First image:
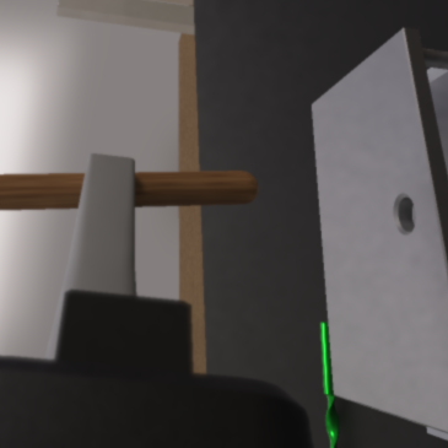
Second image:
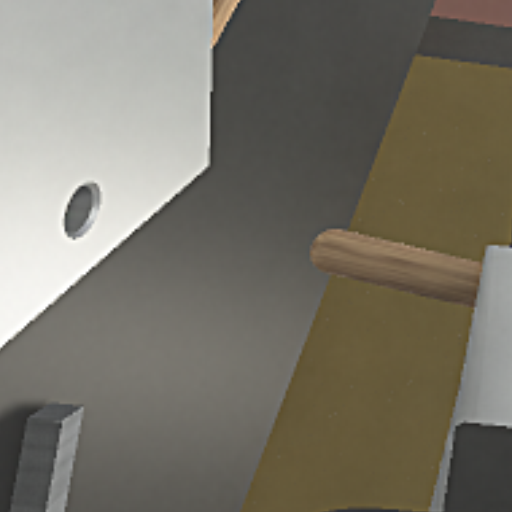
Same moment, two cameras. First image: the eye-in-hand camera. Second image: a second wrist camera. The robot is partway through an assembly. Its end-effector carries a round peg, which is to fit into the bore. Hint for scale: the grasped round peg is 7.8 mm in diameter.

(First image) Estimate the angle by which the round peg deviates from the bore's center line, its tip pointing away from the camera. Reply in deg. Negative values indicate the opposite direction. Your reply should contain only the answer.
3.9
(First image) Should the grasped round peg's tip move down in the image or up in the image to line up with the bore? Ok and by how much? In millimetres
down, 2 mm
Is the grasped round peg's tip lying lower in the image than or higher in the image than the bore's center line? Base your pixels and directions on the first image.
higher
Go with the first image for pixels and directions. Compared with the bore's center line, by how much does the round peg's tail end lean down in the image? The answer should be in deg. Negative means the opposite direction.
7.1
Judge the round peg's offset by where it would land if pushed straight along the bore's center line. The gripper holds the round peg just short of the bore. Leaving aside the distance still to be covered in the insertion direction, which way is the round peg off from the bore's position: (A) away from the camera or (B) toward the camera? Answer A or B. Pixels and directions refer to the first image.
B
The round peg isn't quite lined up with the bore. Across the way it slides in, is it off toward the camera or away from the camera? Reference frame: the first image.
toward
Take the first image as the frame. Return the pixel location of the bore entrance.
[404, 214]
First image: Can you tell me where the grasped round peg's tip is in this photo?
[256, 187]
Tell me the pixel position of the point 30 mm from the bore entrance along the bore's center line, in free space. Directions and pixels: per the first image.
[289, 200]
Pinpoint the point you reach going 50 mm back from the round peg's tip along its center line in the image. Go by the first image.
[48, 191]
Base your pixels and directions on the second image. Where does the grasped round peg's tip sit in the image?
[313, 246]
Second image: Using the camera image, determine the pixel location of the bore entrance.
[83, 210]
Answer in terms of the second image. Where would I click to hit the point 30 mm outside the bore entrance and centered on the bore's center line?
[258, 231]
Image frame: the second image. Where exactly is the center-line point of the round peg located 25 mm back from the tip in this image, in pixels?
[446, 277]
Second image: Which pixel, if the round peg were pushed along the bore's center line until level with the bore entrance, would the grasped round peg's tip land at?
[89, 219]
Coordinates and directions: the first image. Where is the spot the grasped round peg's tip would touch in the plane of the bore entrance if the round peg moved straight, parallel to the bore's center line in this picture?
[409, 204]
